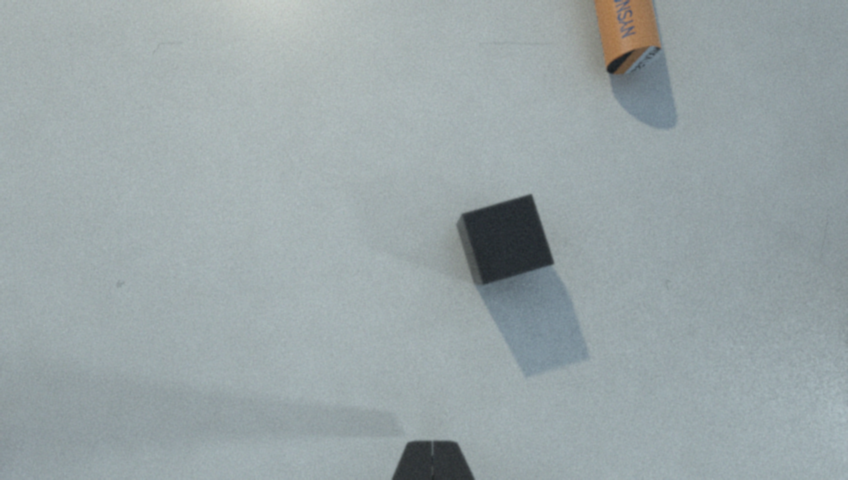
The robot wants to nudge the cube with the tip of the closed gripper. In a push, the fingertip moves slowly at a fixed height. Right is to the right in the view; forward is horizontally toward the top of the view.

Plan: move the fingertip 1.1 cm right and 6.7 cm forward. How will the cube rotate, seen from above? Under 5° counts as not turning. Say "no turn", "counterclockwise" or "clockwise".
clockwise
